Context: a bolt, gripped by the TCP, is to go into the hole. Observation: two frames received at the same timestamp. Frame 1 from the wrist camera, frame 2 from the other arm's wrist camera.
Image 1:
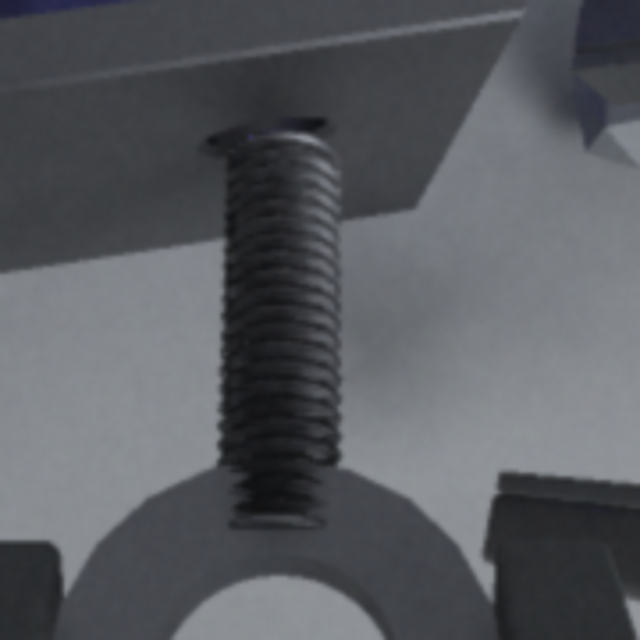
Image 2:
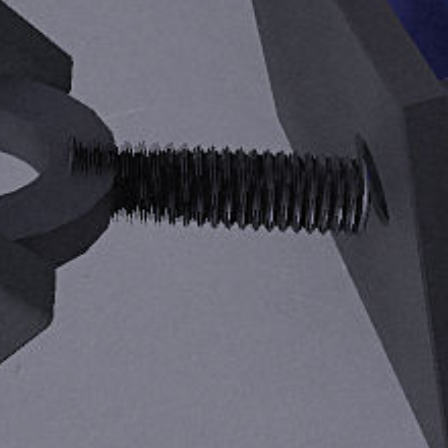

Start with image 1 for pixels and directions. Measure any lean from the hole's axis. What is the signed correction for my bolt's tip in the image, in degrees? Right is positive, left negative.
-8.8°
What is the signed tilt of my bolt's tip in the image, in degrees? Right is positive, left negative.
8.8°
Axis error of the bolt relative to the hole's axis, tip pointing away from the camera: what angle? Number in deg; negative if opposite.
+18.9
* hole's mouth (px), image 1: x=267, y=138
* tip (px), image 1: x=283, y=158
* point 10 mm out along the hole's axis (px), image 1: x=286, y=252
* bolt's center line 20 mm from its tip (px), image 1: x=280, y=371
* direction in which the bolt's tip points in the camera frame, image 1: [0.00, -0.90, 0.44]
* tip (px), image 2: x=362, y=196
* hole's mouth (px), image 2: x=371, y=180
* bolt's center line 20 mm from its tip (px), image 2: x=193, y=186
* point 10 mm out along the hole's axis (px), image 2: x=292, y=204
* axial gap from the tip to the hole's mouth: 1.7 mm
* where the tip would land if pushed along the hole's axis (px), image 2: x=375, y=192
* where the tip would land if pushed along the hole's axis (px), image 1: x=279, y=139
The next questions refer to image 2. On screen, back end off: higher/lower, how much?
Higher, 20.3°
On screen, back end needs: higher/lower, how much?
Lower, 20.3°
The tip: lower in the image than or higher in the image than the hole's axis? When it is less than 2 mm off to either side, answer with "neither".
neither
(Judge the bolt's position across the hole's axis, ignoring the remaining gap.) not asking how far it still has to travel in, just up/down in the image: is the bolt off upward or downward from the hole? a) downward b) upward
a
